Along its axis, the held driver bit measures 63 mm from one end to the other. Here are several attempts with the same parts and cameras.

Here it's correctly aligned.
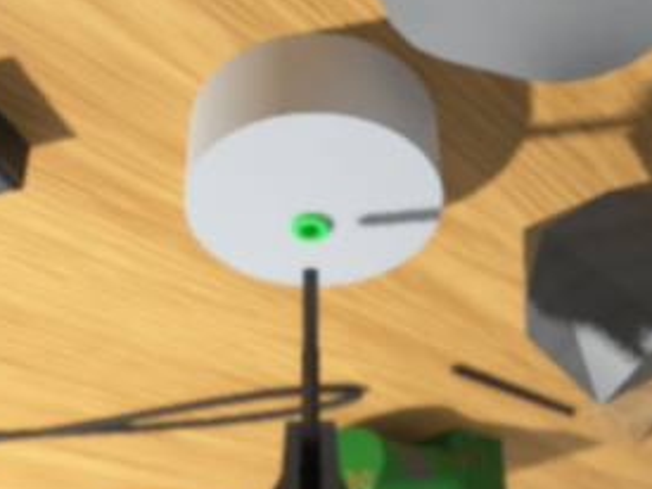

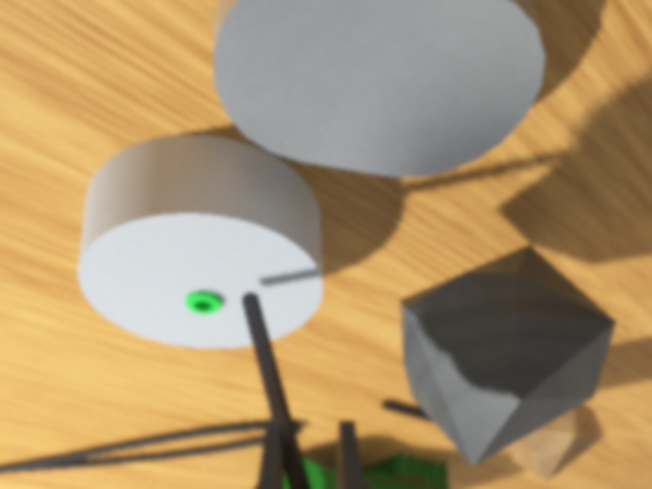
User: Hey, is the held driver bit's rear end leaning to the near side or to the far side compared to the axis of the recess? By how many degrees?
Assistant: 13° to the near side
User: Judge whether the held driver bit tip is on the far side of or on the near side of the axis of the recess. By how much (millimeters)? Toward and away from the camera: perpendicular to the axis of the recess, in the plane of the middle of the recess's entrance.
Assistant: 6.2 mm to the near side
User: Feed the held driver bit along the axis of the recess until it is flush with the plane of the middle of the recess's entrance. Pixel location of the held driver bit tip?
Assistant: (249, 289)

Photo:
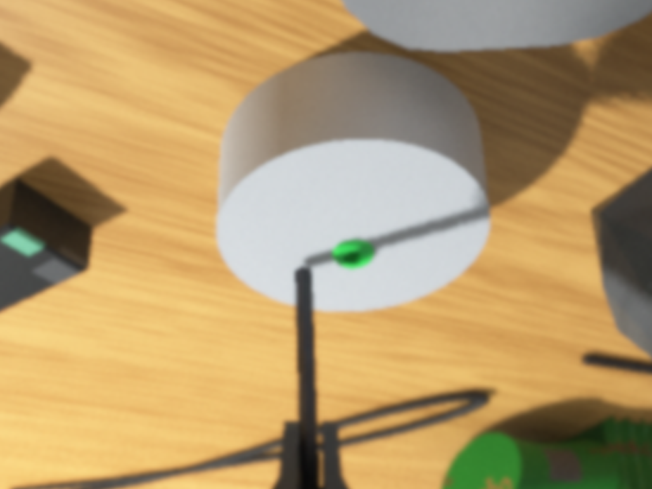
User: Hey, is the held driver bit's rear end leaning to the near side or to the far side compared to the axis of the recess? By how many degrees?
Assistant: 0°
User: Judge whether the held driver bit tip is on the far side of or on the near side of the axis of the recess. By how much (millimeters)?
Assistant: 2.9 mm to the far side
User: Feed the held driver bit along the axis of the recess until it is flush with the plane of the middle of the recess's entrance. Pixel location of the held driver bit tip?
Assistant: (303, 269)

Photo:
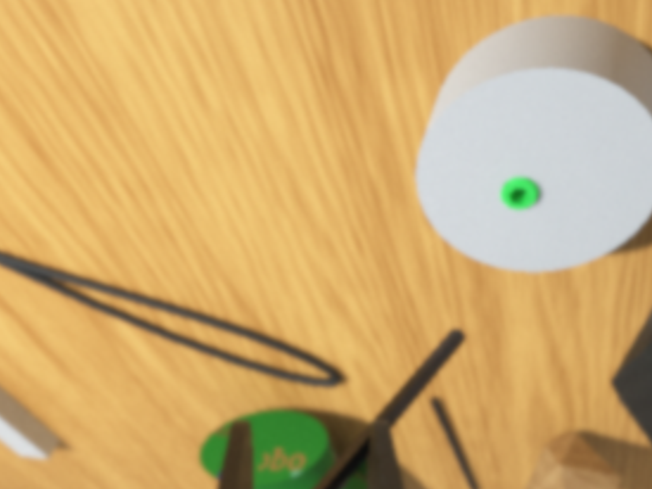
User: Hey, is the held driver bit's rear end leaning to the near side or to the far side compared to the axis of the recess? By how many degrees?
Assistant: 12° to the near side
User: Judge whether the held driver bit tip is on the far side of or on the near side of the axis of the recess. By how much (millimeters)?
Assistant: 8.0 mm to the far side
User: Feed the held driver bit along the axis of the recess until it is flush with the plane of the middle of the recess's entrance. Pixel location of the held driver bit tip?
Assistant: (485, 225)

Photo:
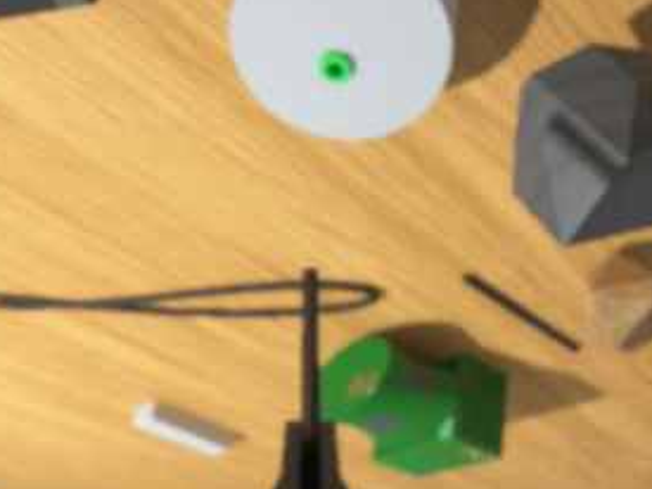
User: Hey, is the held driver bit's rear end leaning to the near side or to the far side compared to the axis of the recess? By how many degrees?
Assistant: 2° to the near side
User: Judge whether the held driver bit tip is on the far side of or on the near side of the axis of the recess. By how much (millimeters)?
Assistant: 3.9 mm to the near side
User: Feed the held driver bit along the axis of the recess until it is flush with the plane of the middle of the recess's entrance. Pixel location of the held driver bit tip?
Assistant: (350, 56)
